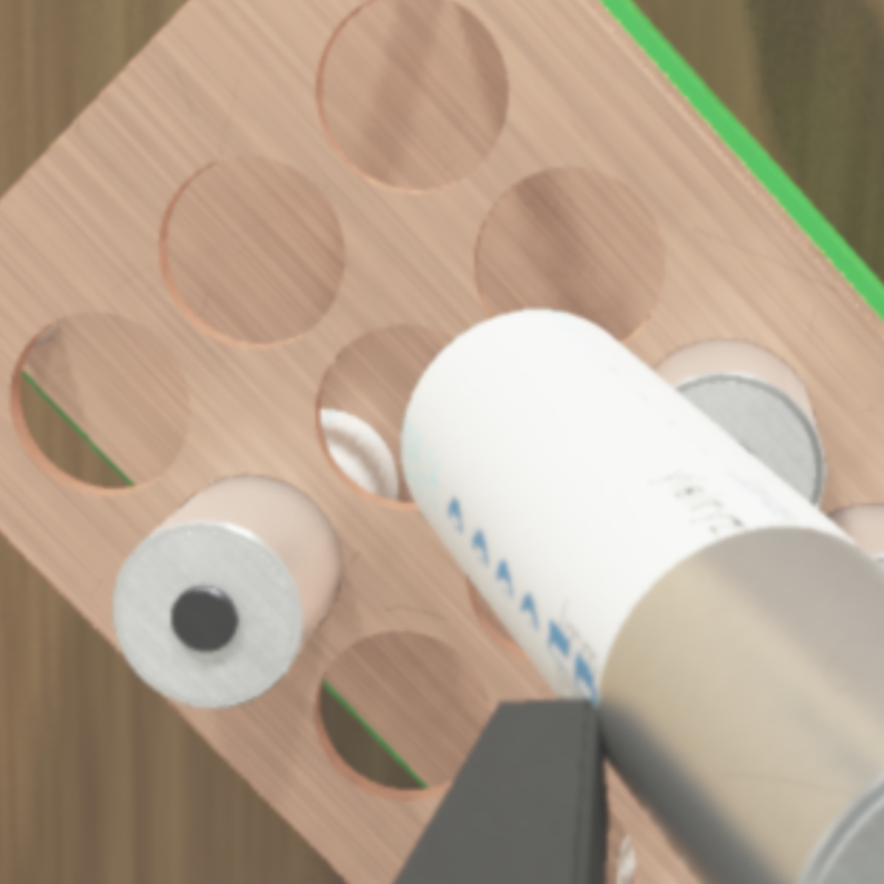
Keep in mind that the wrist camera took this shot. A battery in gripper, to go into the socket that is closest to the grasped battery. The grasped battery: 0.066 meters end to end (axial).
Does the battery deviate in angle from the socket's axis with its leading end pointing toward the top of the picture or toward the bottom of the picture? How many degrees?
10 deg up
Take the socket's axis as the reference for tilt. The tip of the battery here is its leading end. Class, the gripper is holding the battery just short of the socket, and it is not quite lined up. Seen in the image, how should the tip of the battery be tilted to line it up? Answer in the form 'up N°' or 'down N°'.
down 10°
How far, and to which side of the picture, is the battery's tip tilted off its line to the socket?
23° to the left
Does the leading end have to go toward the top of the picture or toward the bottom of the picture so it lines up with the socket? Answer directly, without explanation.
Up
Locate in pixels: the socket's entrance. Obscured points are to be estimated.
[569, 265]
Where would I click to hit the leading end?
[525, 435]
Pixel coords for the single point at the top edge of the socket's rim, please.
[570, 166]
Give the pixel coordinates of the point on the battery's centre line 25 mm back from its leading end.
[651, 570]
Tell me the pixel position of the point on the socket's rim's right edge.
[665, 266]
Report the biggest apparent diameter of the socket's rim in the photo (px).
195
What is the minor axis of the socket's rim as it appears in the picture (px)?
190
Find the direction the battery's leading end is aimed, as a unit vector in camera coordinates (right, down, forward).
[-0.30, -0.43, 0.85]
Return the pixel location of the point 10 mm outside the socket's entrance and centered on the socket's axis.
[562, 275]
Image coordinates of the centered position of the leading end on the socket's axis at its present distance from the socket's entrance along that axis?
[514, 351]
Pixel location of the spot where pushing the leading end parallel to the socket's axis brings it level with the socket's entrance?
[576, 326]
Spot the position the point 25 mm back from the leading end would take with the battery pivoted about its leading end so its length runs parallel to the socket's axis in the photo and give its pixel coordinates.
[490, 508]
